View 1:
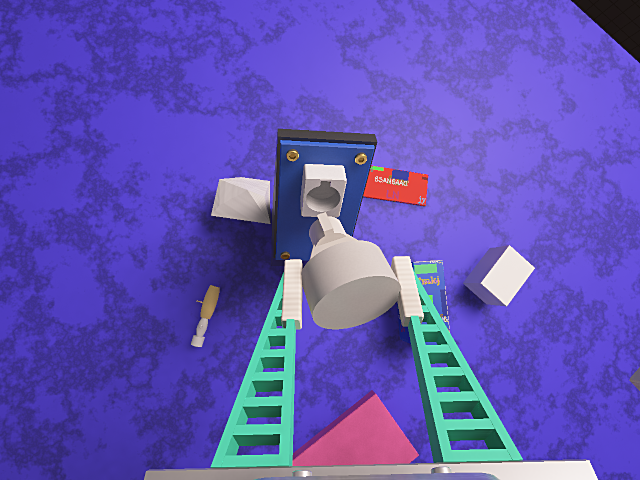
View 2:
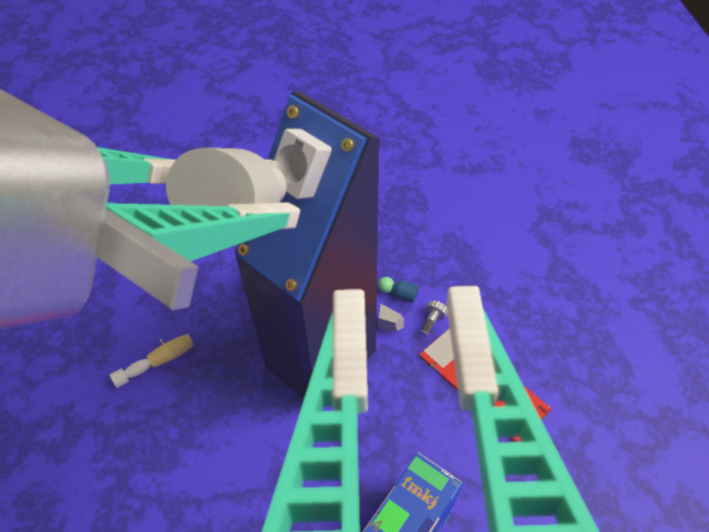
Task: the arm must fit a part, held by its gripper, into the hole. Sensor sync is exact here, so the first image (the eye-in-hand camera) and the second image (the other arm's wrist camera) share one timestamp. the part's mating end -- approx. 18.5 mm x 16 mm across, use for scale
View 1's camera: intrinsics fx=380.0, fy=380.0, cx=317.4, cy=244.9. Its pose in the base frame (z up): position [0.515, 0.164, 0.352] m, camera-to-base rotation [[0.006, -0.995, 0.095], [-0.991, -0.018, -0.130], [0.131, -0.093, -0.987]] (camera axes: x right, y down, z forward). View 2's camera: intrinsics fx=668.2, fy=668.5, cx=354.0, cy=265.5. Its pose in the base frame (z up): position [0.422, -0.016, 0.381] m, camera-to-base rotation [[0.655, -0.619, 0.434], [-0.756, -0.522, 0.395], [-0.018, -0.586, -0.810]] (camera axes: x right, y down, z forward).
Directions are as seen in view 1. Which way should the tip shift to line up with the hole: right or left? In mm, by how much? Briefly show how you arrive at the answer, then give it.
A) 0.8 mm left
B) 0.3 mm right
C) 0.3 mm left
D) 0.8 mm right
Tip at (324,229), hole at (323,199)
Gap along the axis ≈ 11.0 mm
Pushed straight in, it lands at (323,212)
Its miss has a component of 1.7 px left
Scale that way ≈ 2.08 px/mm
Offset = 1.7 / 2.08 = 0.8 mm
So: D

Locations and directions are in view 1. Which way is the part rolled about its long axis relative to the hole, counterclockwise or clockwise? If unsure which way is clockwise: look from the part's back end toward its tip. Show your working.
Across its tip, its midline runs from (309,234) to (339,224)
Matched to the hole, that would run from (309,230) to (340,227)
So it's rolled about 16° counterclockwise
So: Counterclockwise

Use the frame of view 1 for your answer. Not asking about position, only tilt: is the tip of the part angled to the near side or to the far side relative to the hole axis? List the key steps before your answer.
Tip at (324,229)
30 mm back along its center line: (344,274)
If it were straight, that would be at (330,280)
The difference has a component of 3.1 px to the near side
At about 1.41 px/mm, that's 3.1 / 1.41 = 2.2 mm
Its back end leans asin(2.2 / 30) = 4° that way, so its tip points to the far side
So: Far side

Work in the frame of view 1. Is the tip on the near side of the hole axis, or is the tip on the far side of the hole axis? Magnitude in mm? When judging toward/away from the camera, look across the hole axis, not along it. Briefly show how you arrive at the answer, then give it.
View 1: tip at (324,229), hole at (323,199)
View 2: tip at (269,185), hole at (291,164)
Let g be the gap along the axis, d the offset away from view 1's camera, and s the offset to the right in view 1
s ≈ -0.8 mm
In view 1 it looks 14.0 mm out along the axis: 0.67 g + 0.74 d = 14.0
In view 2 it looks 8.3 mm across the axis (down is positive): 0.95 d + 0.3 s = 8.3
Solving: g = 11.0 mm, d = 9.0 mm
So: Far side, 9.0 mm

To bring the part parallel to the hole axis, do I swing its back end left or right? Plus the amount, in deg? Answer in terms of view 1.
Left, 12 degrees

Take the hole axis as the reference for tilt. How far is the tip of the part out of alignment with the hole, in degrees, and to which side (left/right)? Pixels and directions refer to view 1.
12 degrees, left
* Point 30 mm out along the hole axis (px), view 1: (328,247)
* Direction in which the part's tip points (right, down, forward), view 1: [-0.26, -0.66, 0.70]
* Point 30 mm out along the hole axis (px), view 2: (243,166)
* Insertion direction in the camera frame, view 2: [0.54, -0.16, 0.83]
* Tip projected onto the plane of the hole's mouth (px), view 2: (286,184)
